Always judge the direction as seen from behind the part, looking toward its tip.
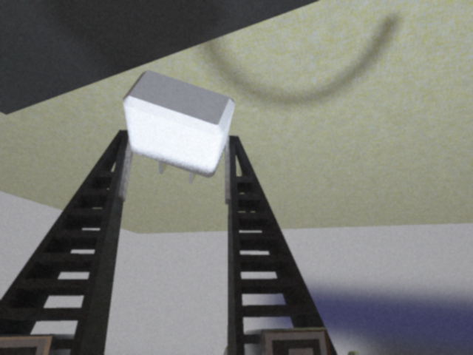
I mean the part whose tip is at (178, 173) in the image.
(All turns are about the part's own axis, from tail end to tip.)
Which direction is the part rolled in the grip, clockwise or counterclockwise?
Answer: Clockwise
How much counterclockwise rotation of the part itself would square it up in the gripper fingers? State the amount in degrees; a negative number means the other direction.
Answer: 17.4
